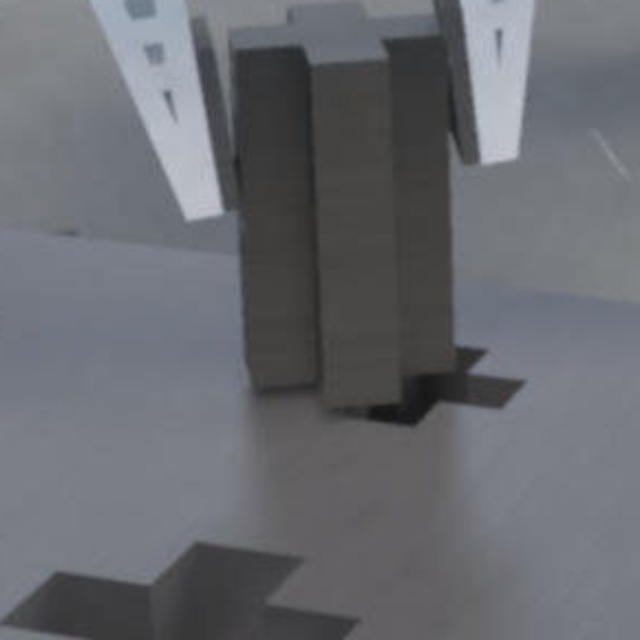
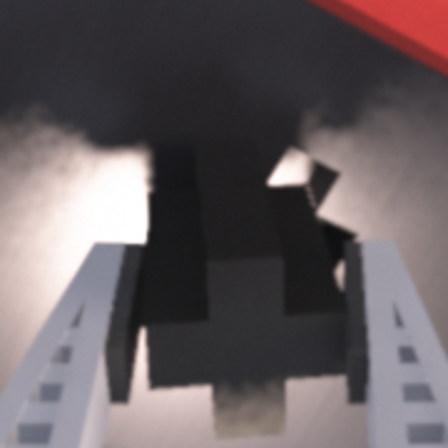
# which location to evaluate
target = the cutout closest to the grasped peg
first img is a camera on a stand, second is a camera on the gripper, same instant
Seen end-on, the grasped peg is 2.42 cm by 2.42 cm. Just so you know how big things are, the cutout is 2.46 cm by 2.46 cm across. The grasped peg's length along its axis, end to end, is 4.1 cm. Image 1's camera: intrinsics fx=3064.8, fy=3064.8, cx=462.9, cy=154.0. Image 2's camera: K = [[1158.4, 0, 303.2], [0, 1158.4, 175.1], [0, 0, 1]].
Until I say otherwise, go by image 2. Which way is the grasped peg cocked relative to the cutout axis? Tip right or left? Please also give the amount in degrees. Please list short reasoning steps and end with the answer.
Tip at (227,213)
30 mm back along its center line: (241,306)
If it were straight, that would be at (241,306)
The difference has a component of 0.0 px right
At about 7.83 px/mm, that's 0.0 / 7.83 = 0.0 mm
Its tail end leans asin(0.0 / 30) = 0° that way
=> 0°

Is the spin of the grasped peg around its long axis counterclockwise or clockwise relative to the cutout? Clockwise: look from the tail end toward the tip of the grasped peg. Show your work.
Across its tip, its midline runs from (147,218) to (306,208)
Matched to the cutout, that would run from (156,179) to (296,245)
So it's rolled about 31° counterclockwise
=> counterclockwise

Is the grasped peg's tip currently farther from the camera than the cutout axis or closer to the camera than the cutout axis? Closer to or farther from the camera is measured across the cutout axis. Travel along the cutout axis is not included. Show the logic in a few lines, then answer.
Image 2: tip at (227,213), cutout at (277,225)
Image 1: tip at (349,365), cutout at (417,382)
Let g be the gap along the axis, d the offset away from image 2's camera, and s the offset to the right in image 2
s ≈ -7.1 mm
In image 2 it looks -3.6 mm out along the axis: 0.42 g + 0.91 d + 0.04 s = -3.6
In image 1 it looks 2.3 mm out along the axis: 0.92 g - 0.37 d + 0.11 s = 2.3
Solving: g = 1.6 mm, d = -4.4 mm
=> closer

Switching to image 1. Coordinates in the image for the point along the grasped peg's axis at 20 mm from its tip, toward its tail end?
(343,207)

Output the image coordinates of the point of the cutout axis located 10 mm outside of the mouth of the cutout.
(415,304)

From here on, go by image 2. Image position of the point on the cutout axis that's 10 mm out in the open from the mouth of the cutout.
(283,253)

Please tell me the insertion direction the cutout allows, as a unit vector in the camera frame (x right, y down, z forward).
[-0.12, -0.37, 0.92]

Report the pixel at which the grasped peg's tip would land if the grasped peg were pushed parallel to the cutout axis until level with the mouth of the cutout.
(226,209)

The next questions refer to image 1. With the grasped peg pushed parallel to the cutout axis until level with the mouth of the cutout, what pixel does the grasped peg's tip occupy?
(349,377)

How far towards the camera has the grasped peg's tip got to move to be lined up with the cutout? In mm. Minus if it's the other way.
2.3

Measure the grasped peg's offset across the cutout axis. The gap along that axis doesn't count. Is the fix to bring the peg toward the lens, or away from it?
Toward the lens, 2.3 mm.
